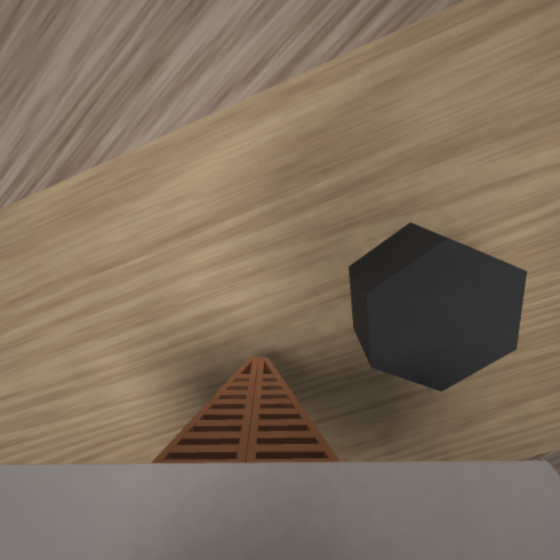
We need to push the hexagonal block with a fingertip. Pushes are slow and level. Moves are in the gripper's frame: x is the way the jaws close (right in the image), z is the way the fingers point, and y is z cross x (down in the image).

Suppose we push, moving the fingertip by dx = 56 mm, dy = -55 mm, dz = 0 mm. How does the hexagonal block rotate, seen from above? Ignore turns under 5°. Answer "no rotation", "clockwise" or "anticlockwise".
clockwise

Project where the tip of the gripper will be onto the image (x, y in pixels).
(407, 240)

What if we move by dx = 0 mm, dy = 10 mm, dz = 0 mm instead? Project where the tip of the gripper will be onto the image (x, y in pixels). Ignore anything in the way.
(260, 388)

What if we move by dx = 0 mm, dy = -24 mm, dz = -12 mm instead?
(254, 334)
